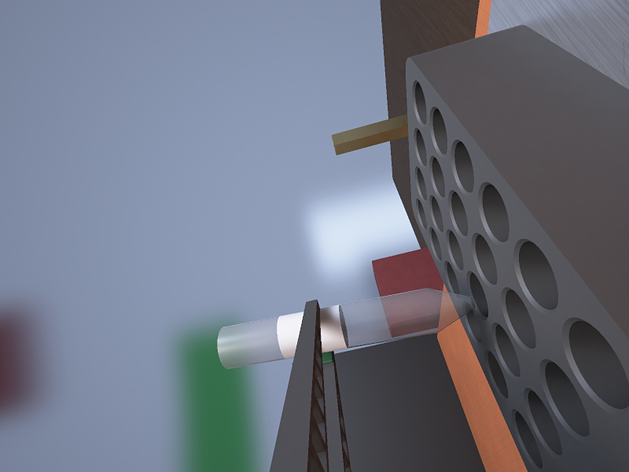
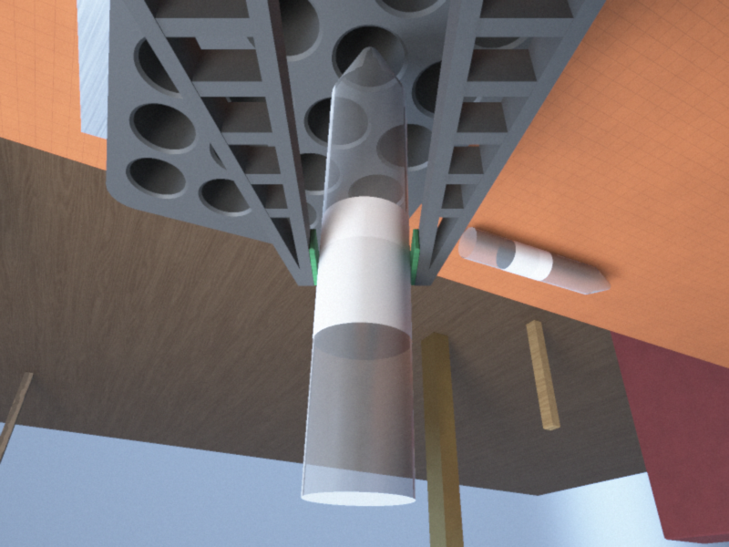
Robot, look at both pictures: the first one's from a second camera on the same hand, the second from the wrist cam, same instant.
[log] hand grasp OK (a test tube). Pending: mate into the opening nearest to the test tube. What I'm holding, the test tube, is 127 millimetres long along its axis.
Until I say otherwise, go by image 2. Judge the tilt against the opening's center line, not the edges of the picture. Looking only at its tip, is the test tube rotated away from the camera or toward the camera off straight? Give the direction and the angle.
Toward the camera, 3°
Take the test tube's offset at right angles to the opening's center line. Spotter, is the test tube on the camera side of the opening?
Yes
